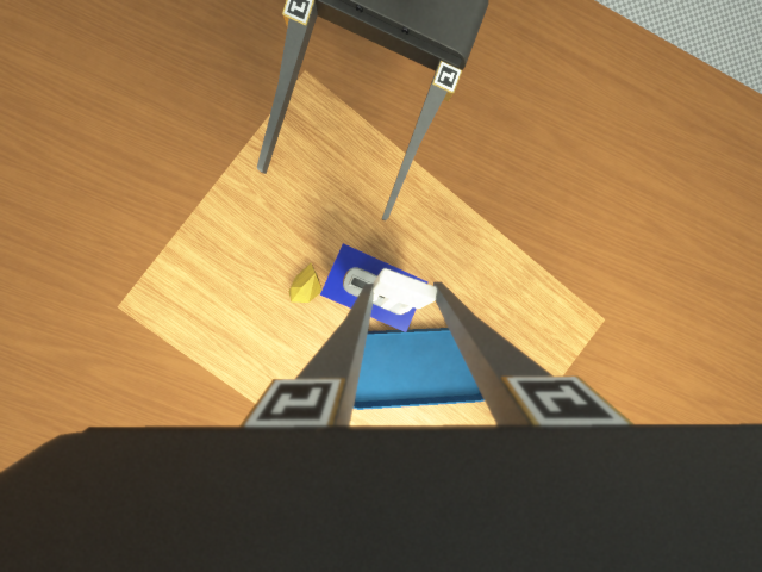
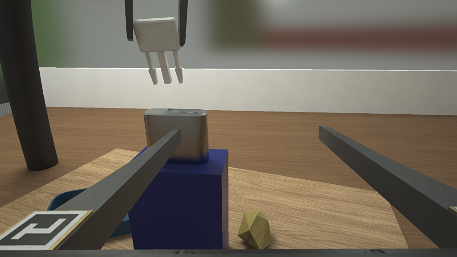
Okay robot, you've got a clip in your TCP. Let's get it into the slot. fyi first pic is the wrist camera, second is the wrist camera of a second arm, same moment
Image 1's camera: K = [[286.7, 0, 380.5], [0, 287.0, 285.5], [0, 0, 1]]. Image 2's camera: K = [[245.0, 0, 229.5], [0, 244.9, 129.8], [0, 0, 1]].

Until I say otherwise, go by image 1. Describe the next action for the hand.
Swing the clip's back end 9 deg to the left and 17 deg toward the bottom of the picture, pivoting on its tip. Twist it 5 deg clockwise, as seen from its back end. Shift the clip 10.3 mm to the left and 10.8 mm toward the top of the picture. Then push it straight in.

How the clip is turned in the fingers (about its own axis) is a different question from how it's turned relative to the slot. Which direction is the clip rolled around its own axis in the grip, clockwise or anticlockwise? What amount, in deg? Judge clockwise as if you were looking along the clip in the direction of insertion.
17 deg clockwise
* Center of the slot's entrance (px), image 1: (369, 288)
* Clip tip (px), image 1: (385, 304)
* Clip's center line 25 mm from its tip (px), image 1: (395, 296)
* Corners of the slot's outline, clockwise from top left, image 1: (353, 276), (388, 292), (385, 299), (350, 283)
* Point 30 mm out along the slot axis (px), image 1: (371, 290)
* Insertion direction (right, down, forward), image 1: [-0.08, -0.04, 1.00]
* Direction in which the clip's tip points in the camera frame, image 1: [-0.23, 0.26, 0.94]
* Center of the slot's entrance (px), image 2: (183, 109)
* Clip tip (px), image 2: (168, 82)
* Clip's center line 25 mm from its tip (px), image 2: (161, 55)
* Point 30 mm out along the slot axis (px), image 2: (181, 75)
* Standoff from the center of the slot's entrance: 23.1 mm
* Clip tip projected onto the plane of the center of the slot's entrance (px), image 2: (170, 107)
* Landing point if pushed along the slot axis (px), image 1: (382, 301)
